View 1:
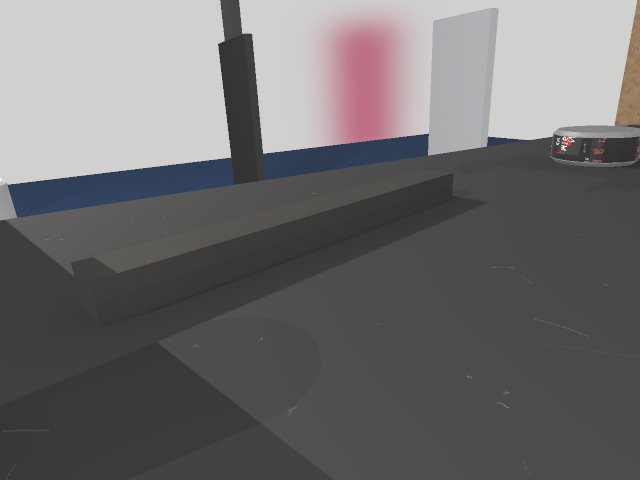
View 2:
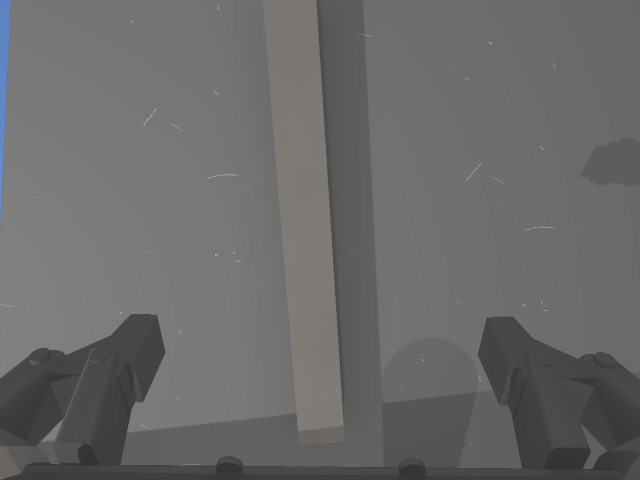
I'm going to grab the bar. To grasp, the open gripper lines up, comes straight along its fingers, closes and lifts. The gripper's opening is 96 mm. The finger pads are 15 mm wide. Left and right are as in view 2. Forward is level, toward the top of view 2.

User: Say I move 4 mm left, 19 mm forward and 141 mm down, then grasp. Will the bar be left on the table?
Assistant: No

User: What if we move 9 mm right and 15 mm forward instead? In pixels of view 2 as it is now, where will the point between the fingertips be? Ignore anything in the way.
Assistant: [352, 284]

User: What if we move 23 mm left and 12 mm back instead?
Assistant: [247, 372]

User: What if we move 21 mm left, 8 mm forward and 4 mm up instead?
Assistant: [250, 314]

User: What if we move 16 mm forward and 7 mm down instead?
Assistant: [321, 276]
